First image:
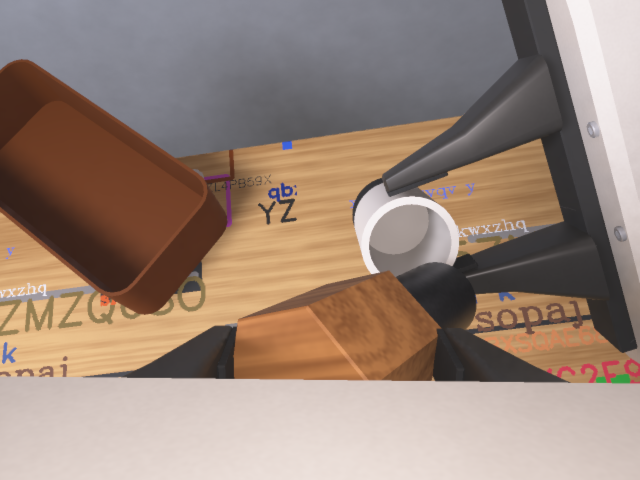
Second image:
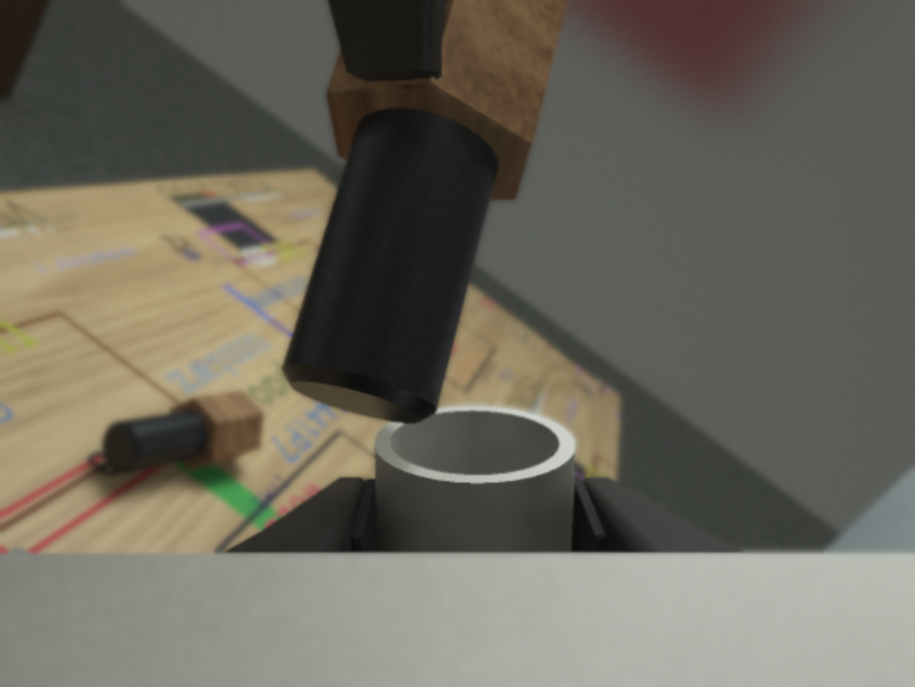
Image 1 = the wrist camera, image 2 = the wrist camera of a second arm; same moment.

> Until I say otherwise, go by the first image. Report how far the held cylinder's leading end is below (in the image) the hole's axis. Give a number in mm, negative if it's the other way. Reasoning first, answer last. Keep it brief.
Tip at [440, 298], hole at [410, 244]
Gap along the axis ≈ 7.2 mm
Pushed straight in, it lands at [435, 291]
Its miss has a component of 46.6 px toward the bottom of the picture
Scale that way ≈ 2.85 px/mm
Offset = 46.6 / 2.85 = 16.4 mm
=> 16.4

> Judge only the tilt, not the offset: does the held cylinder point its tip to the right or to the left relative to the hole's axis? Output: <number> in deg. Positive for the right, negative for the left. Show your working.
Tip at [440, 298]
50 mm back along its center line: [366, 345]
If it were straight, that would be at [485, 369]
The difference has a component of 113.3 px to the left
At about 4.08 px/mm, that's 113.3 / 4.08 = 27.8 mm
Its rear end leans asin(27.8 / 50) = 34° that way, so its tip points to the right
=> 34

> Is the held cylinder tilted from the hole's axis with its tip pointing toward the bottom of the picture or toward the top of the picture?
Down
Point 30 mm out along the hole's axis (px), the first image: [427, 270]
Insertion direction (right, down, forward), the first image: [0.01, -0.24, 0.97]
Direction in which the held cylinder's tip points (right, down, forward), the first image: [0.57, -0.16, 0.81]
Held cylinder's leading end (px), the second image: [355, 403]
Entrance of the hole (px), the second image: [474, 439]
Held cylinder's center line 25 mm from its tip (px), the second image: [396, 258]
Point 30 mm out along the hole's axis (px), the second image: [476, 255]
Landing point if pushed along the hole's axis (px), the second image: [357, 446]
